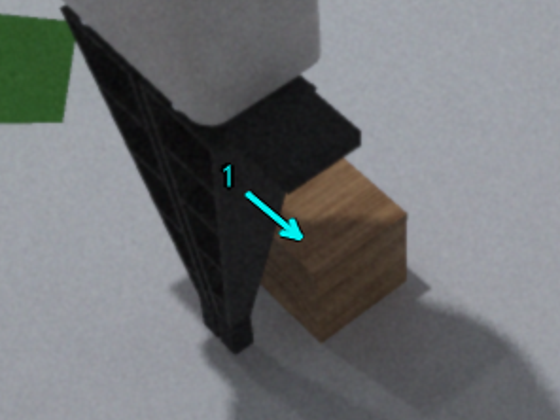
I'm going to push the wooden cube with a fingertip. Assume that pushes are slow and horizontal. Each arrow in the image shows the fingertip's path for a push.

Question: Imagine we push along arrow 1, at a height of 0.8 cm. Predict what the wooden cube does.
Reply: It slides along with almost no turn.
